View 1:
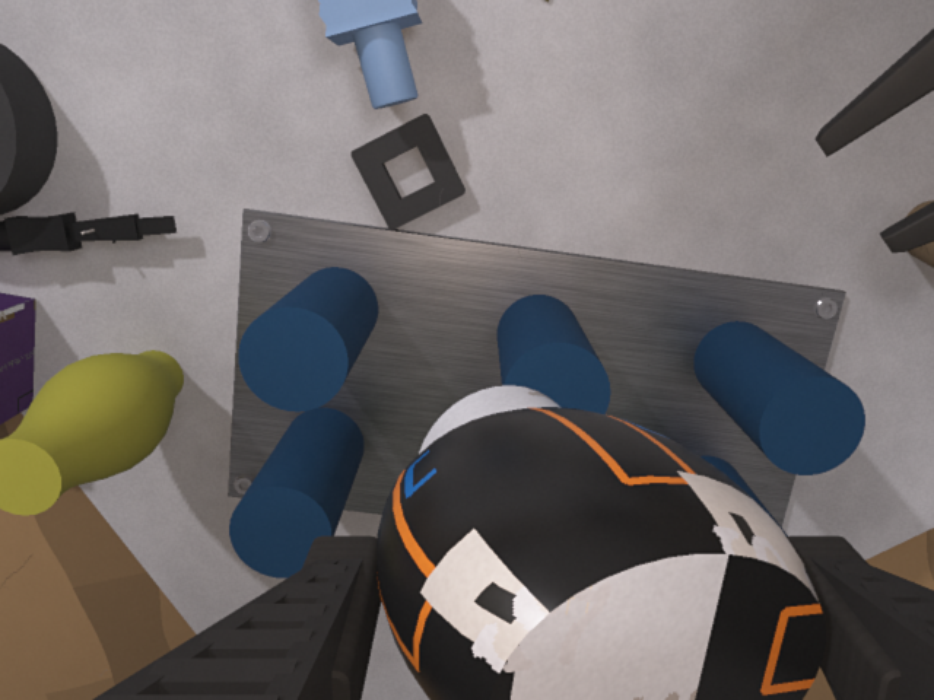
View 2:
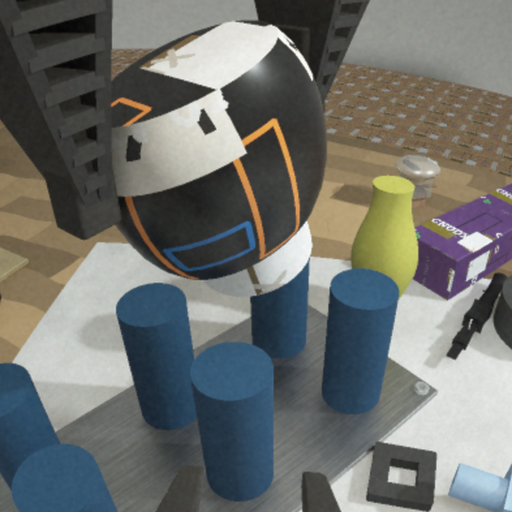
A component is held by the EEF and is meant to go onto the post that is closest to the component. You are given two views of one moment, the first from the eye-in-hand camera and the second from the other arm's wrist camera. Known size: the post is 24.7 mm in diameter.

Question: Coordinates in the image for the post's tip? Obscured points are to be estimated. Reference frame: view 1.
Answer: x=556, y=394

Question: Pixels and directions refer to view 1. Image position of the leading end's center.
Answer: x=498, y=466

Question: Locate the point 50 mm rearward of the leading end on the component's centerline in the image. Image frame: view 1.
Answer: x=635, y=634

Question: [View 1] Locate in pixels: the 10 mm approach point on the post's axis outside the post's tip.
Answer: x=561, y=409

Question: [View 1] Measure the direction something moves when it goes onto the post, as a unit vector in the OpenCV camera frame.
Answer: [-0.01, -0.26, 0.97]

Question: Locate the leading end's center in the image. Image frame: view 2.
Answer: x=254, y=251

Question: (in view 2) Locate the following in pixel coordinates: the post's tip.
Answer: x=231, y=369

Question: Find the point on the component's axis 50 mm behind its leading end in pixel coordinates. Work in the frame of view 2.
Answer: x=196, y=97

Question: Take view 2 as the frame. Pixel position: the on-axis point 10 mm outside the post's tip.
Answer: x=229, y=344

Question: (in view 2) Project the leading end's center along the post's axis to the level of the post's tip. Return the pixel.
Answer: x=256, y=340

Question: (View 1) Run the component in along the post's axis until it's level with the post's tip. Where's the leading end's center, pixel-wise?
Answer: x=494, y=405

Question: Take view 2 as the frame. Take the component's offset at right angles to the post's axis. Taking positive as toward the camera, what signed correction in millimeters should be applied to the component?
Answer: +12.2 mm

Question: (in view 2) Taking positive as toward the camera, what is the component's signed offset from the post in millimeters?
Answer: -12.2 mm

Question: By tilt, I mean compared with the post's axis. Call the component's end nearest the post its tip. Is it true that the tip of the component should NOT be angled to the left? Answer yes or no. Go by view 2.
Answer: no

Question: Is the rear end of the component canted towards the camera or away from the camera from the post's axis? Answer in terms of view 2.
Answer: towards

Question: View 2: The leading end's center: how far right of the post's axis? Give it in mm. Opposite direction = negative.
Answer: 8.0

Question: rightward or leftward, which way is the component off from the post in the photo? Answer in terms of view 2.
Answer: rightward

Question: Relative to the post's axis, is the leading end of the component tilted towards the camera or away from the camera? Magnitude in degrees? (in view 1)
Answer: towards, 4.5°

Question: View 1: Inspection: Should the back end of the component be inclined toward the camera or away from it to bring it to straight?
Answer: The back end should be inclined 4.5° toward the camera.
